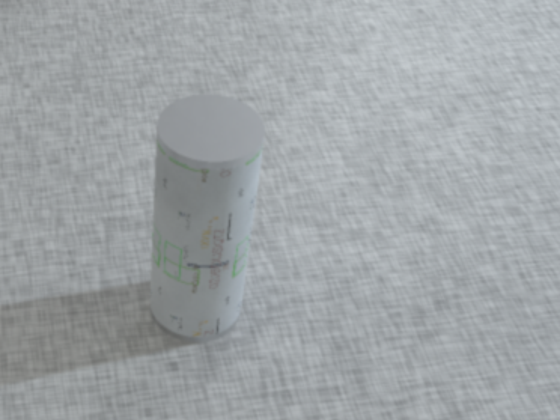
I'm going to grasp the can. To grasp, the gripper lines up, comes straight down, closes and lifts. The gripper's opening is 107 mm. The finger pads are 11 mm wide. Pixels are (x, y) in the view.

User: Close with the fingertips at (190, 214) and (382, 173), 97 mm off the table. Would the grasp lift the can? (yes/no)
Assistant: no
